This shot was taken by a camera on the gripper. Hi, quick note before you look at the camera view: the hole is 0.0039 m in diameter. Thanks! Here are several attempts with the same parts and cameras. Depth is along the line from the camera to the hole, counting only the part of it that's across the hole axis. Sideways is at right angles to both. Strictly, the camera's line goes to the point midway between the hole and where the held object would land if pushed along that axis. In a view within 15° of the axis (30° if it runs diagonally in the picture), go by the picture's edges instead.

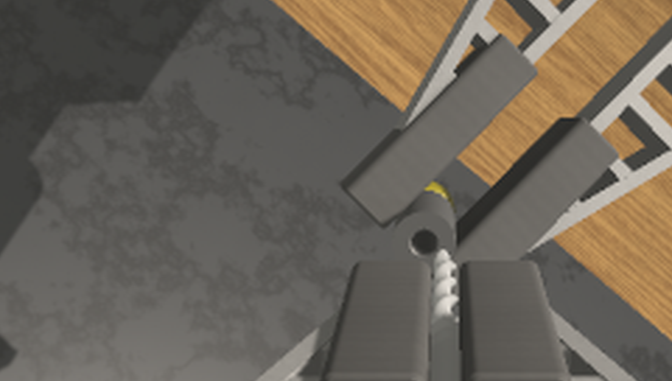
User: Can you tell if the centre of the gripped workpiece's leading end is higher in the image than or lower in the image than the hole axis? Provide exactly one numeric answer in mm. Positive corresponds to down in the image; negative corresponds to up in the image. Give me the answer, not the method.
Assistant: 0
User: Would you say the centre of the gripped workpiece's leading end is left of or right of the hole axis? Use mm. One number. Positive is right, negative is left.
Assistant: 3
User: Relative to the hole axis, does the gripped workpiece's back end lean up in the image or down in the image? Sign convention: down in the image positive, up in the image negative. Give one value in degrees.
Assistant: -1
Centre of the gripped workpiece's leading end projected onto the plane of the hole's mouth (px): (444, 241)
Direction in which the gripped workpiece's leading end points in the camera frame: [0.01, -0.13, 0.99]

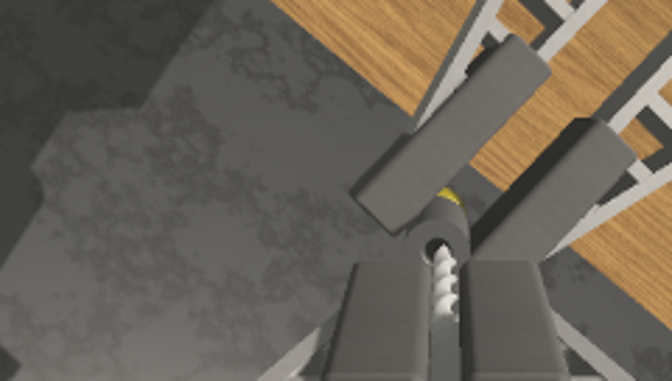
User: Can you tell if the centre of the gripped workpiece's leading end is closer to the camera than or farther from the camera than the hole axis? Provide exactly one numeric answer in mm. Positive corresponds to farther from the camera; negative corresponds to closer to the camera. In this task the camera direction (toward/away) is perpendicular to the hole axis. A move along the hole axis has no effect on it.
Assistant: 0
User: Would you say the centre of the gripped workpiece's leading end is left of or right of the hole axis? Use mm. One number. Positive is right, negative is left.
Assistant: 1
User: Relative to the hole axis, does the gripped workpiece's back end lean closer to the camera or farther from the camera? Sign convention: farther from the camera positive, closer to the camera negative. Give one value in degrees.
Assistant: 0
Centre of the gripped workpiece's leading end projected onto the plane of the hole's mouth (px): (445, 250)
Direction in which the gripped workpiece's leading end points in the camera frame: [0.01, -0.15, 0.99]

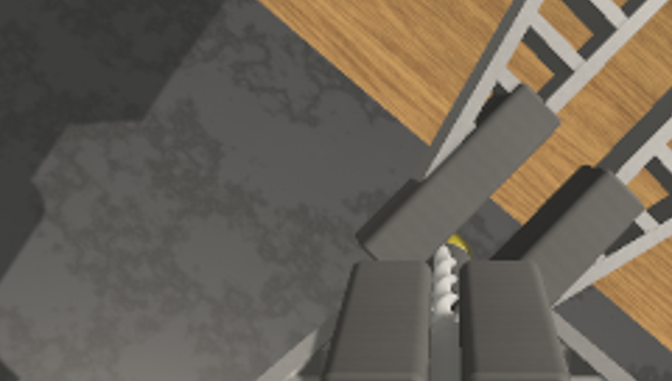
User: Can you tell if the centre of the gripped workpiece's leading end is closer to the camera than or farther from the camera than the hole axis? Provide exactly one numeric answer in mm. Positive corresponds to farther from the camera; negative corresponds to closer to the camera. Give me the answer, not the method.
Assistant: -8
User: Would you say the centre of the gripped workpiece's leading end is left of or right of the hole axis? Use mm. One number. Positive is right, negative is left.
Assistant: 0
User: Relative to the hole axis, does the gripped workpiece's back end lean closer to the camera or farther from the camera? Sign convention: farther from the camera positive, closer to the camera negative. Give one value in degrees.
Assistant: 0
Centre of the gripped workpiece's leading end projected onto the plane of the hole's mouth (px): (445, 251)
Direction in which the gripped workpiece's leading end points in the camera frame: [0.01, -0.15, 0.99]

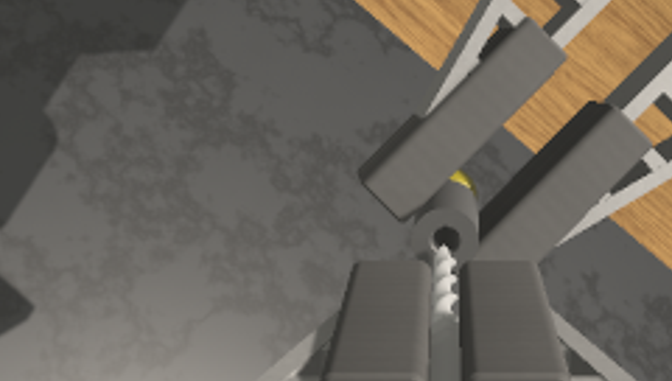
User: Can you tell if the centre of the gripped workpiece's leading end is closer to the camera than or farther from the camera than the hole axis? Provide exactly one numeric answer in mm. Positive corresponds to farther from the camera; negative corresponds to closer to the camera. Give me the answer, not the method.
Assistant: 2
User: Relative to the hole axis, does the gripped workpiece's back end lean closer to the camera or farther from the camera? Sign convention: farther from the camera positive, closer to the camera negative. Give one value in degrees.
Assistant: -4
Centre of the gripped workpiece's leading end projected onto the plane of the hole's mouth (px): (445, 252)
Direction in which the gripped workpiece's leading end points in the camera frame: [0.01, -0.15, 0.99]

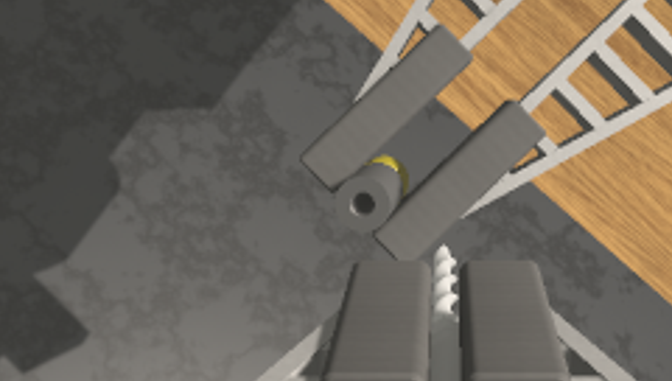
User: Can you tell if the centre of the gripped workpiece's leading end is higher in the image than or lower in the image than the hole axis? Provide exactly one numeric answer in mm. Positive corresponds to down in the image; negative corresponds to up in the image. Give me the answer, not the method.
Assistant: 1
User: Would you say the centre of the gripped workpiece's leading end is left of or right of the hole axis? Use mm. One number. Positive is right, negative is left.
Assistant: 18
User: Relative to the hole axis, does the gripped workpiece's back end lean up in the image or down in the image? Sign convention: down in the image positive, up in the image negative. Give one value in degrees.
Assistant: 2
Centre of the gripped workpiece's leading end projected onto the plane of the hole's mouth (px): (466, 210)
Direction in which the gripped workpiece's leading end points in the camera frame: [0.01, -0.15, 0.99]

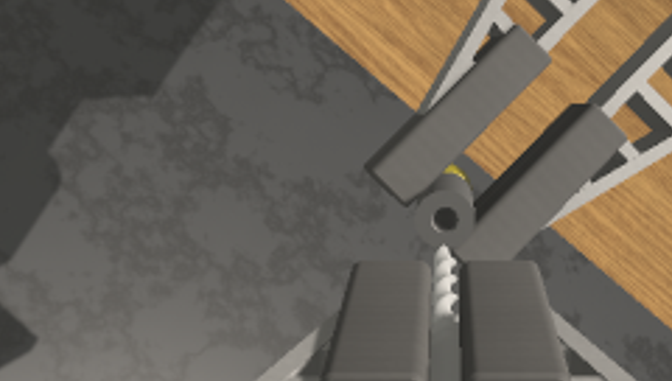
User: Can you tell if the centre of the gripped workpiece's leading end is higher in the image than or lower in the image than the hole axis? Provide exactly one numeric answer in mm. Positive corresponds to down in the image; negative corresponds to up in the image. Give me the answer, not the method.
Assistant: 0
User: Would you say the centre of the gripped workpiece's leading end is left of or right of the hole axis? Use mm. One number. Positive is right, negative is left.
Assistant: 0
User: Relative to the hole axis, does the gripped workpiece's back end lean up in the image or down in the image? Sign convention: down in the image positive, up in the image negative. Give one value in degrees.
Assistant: 0
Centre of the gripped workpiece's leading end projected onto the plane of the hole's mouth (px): (444, 219)
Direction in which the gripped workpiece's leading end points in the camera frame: [0.01, -0.15, 0.99]

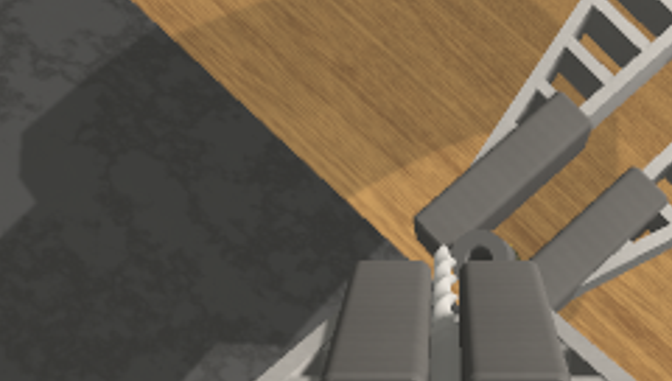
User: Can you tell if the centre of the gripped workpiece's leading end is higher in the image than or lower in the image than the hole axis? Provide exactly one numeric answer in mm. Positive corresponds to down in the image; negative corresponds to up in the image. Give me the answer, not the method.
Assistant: 1
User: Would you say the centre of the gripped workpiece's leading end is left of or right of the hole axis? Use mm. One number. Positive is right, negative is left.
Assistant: -2
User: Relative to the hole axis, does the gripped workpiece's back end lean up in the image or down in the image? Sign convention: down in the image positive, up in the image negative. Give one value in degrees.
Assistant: 20
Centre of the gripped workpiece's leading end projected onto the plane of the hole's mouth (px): (470, 267)
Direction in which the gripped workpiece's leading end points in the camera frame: [0.01, -0.15, 0.99]

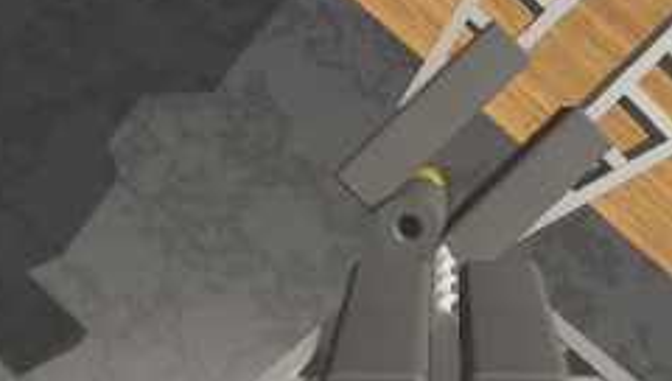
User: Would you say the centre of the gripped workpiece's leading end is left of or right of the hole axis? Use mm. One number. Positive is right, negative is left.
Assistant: 7
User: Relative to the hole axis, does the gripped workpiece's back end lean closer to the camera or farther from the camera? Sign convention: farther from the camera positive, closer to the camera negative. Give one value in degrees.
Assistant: -2
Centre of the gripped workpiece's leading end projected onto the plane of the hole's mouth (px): (451, 238)
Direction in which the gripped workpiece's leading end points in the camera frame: [0.01, -0.15, 0.99]
